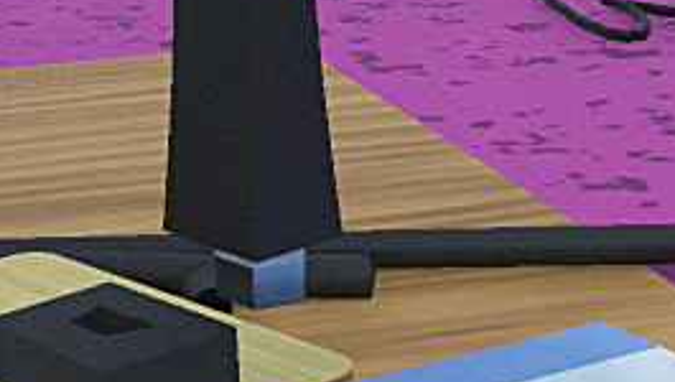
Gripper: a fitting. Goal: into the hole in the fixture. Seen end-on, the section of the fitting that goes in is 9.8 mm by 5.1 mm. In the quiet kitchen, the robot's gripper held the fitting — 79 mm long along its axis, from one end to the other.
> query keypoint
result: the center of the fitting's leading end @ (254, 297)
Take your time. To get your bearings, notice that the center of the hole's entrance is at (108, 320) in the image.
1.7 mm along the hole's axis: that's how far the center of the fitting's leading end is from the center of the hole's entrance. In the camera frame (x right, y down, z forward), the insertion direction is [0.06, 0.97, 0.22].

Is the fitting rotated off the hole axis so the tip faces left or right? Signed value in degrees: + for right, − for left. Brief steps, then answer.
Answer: Tip at (254, 297)
20 mm back along its center line: (247, 107)
If it were straight, that would be at (243, 106)
The difference has a component of 3.9 px right
At about 10.08 px/mm, that's 3.9 / 10.08 = 0.4 mm
Its rear end leans asin(0.4 / 20) = 1° that way, so its tip points left
Final answer: -1

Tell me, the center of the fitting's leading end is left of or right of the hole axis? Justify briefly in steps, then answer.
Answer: Tip at (254, 297), hole at (108, 320)
Gap along the axis ≈ 1.7 mm
Pushed straight in, it lands at (254, 313)
Its miss has a component of 146.9 px right
Scale that way ≈ 9.76 px/mm
Offset = 146.9 / 9.76 = 15.1 mm
Final answer: right

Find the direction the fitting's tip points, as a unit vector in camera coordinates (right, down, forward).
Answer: [0.04, 0.97, 0.24]

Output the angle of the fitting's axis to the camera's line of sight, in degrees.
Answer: 69
